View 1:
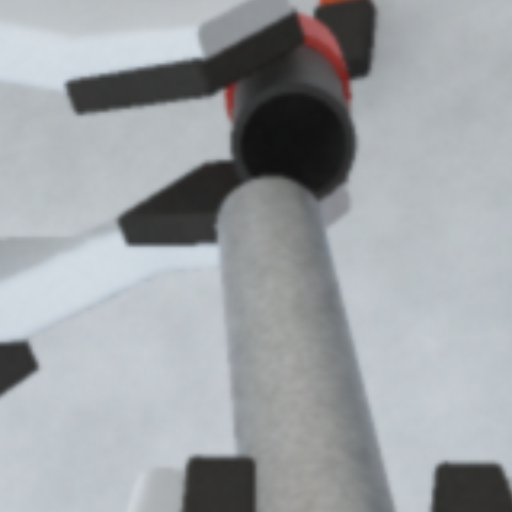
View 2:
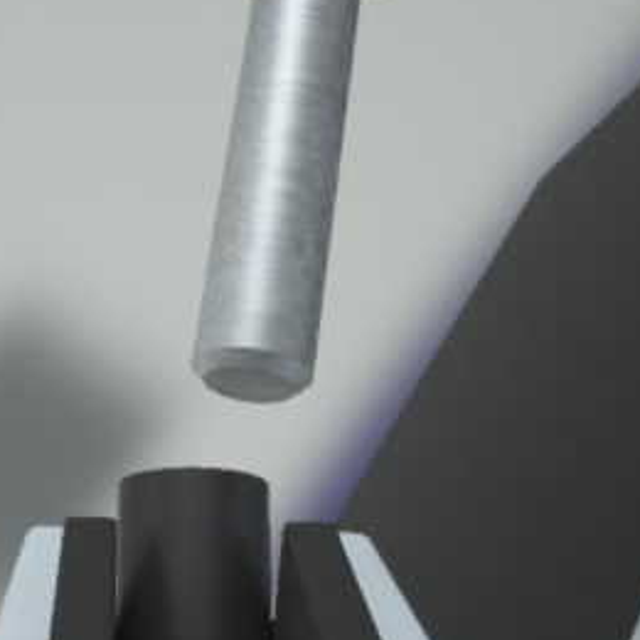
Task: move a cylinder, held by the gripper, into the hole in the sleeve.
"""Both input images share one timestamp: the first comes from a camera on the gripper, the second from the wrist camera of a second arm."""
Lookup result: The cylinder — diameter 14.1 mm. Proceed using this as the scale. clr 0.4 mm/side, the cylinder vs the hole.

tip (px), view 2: (249,385)
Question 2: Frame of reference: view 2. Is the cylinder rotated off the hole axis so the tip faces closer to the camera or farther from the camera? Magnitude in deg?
closer, 1.9 degrees
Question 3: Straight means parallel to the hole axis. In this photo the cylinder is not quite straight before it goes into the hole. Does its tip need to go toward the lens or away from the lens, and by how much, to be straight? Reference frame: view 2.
Away from the lens, 1.9°
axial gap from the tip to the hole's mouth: 10.6 mm
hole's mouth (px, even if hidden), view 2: (193,486)
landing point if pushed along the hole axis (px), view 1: (268,197)
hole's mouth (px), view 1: (293,145)
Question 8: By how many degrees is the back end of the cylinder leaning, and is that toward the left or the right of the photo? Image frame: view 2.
8.8°, toward the right.
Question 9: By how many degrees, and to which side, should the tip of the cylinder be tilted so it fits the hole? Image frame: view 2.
8.8° to the right
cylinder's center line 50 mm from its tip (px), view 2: (300,35)
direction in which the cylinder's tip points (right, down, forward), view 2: [-0.18, 0.93, -0.32]
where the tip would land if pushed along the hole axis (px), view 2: (251,475)
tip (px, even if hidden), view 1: (268,220)
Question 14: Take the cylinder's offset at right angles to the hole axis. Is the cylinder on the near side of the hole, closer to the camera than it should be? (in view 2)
Yes
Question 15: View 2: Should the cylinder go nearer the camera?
No
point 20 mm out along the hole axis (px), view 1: (298,186)
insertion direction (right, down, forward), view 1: [0.00, -0.40, 0.92]
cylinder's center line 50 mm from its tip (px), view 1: (305,440)
